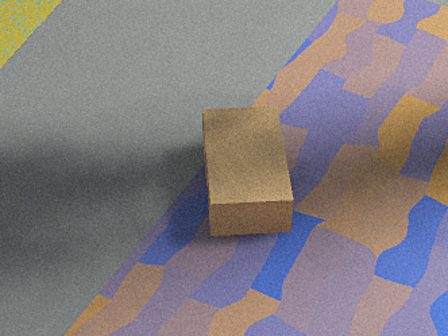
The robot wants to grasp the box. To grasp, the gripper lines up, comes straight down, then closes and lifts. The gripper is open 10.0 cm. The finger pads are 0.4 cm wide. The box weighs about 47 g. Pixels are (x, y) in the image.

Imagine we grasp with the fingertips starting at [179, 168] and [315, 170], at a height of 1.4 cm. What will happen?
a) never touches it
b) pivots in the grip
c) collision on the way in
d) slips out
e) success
e
